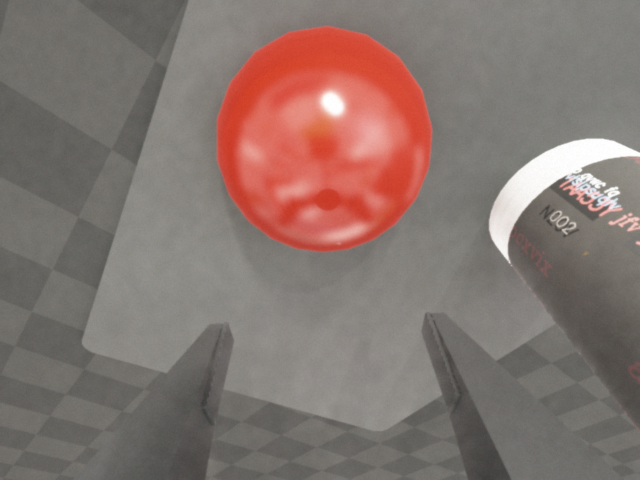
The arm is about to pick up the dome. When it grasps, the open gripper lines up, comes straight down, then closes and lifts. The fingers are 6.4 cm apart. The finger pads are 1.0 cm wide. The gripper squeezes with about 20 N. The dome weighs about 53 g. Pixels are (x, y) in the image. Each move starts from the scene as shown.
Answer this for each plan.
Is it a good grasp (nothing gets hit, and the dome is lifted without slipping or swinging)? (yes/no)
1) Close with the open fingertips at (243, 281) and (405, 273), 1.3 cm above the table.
no
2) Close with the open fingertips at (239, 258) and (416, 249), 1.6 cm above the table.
no
